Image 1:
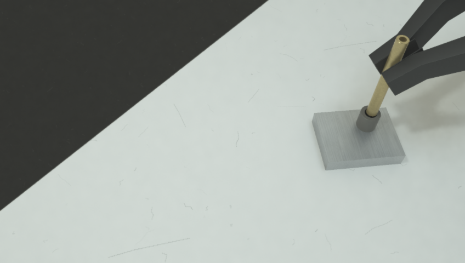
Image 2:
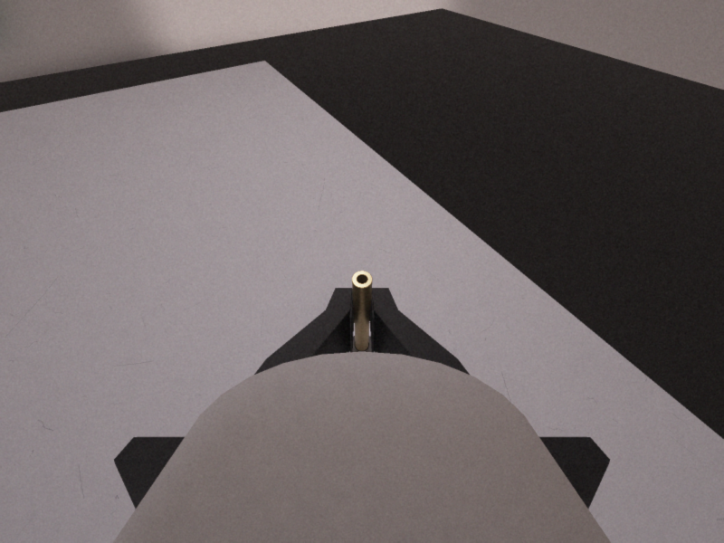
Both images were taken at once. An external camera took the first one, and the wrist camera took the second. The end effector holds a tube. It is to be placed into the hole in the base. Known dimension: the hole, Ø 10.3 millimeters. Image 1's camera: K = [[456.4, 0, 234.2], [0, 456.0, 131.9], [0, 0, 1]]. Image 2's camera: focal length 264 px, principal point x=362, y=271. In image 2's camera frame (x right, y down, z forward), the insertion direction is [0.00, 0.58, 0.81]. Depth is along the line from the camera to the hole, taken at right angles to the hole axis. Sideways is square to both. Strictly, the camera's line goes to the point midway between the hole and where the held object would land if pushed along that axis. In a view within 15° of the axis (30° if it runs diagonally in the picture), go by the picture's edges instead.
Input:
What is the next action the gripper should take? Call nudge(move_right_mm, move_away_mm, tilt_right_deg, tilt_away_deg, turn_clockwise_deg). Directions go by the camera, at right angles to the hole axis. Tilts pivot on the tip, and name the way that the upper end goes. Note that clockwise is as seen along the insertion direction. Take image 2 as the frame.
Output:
nudge(0.0, 0.4, 0, 0, 0)
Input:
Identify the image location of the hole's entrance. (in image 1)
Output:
x=370, y=112
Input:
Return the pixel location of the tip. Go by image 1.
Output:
x=371, y=112
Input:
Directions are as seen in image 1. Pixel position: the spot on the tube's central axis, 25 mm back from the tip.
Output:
x=380, y=91
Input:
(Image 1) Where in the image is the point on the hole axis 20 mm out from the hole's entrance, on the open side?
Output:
x=377, y=96
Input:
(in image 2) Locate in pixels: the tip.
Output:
x=361, y=344
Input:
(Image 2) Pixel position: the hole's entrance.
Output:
x=361, y=344
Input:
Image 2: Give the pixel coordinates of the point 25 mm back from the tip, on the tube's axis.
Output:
x=361, y=329
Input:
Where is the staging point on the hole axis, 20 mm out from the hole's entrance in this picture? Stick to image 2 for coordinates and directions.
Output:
x=361, y=332
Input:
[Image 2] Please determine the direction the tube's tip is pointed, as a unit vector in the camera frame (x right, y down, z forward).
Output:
[0.00, 0.59, 0.81]
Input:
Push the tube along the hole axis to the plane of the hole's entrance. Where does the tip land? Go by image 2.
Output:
x=361, y=344
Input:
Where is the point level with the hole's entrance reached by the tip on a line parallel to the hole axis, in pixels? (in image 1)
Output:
x=371, y=112
